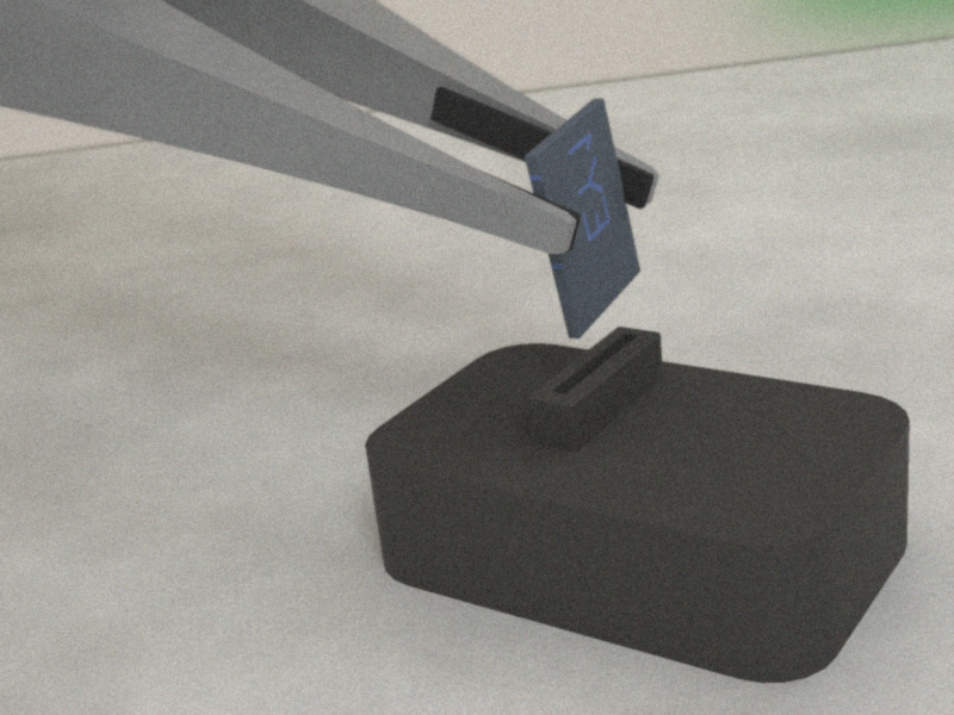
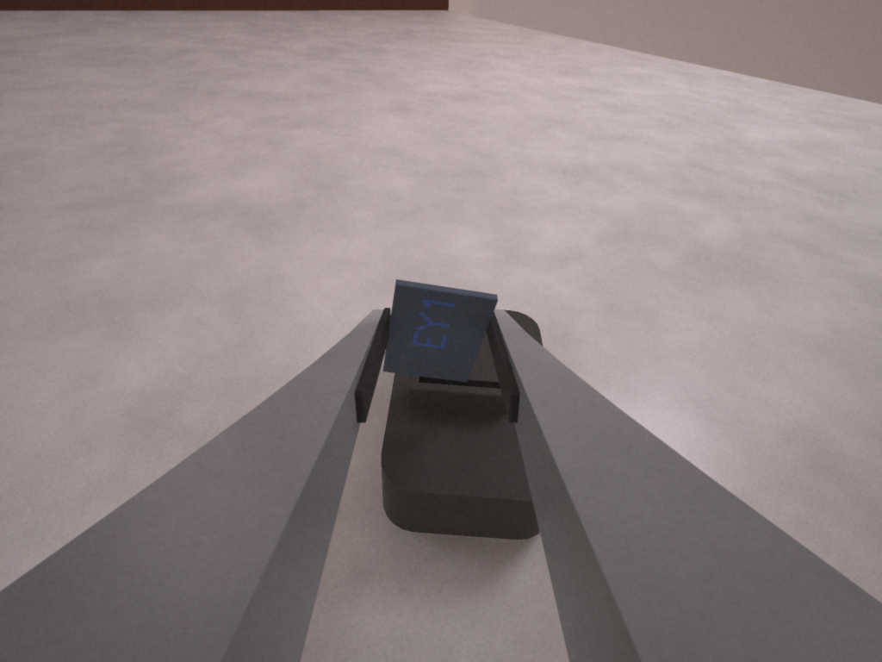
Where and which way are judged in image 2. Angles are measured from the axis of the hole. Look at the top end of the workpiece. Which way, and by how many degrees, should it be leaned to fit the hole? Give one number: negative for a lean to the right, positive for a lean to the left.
+7.3°
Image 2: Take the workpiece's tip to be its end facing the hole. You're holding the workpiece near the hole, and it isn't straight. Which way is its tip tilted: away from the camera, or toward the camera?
away
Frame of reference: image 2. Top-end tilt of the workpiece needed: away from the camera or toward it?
The top end needs tilting 4.6° away from the camera.
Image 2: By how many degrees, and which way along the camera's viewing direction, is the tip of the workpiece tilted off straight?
4.6° away from the camera
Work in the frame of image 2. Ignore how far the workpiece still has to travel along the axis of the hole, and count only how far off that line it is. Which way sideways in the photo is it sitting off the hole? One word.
left
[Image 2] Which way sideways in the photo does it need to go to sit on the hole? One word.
right
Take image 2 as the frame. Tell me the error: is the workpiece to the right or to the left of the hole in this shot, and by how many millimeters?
To the left, 10.2 millimeters
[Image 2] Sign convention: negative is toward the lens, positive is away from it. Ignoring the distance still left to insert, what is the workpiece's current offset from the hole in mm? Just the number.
-3.7
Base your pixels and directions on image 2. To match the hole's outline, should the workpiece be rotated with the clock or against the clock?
with
